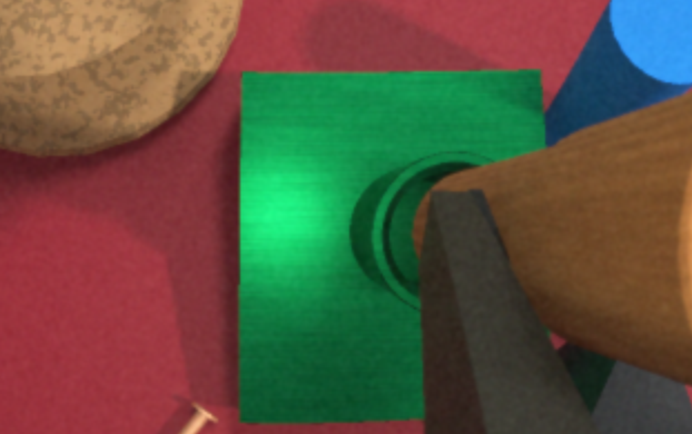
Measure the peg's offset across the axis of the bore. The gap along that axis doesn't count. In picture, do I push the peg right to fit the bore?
No
